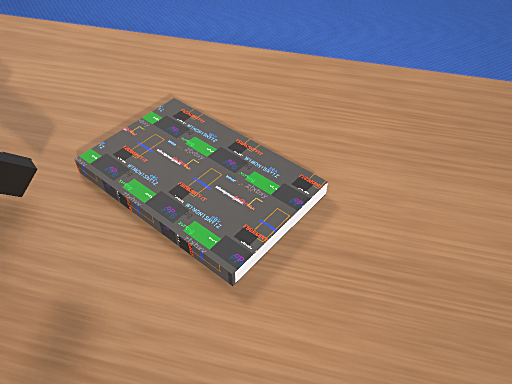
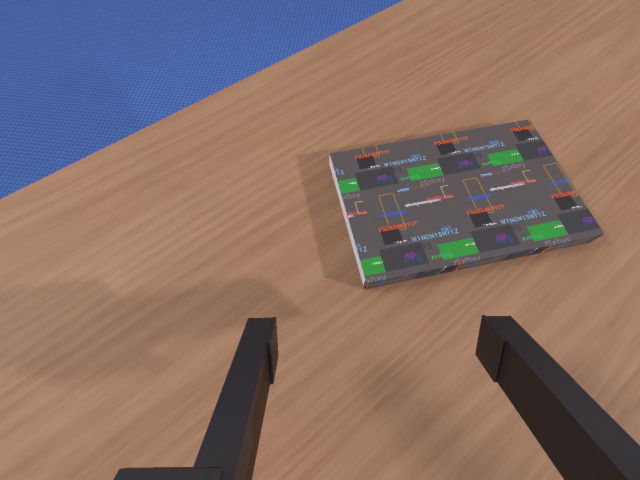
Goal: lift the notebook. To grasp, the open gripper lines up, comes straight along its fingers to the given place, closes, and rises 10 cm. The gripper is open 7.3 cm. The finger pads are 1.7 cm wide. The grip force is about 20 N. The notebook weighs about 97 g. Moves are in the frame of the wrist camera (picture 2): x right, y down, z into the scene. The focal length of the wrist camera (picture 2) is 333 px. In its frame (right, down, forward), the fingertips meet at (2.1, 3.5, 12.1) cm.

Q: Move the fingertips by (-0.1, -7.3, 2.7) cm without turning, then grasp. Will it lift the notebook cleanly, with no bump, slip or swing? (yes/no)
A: no
